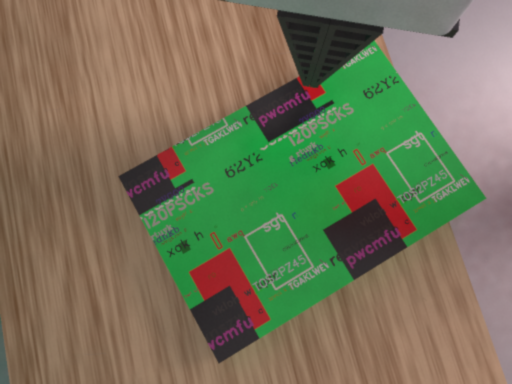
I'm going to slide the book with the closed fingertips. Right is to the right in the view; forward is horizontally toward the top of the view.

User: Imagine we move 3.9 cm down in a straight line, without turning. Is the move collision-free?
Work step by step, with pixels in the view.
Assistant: Path of the gripper's tip: [310, 82] to [302, 109]
Height above the table: 4.6 cm to 0.7 cm
After 2.7 cm, a finger hits the book at [299, 96].
Answer: No
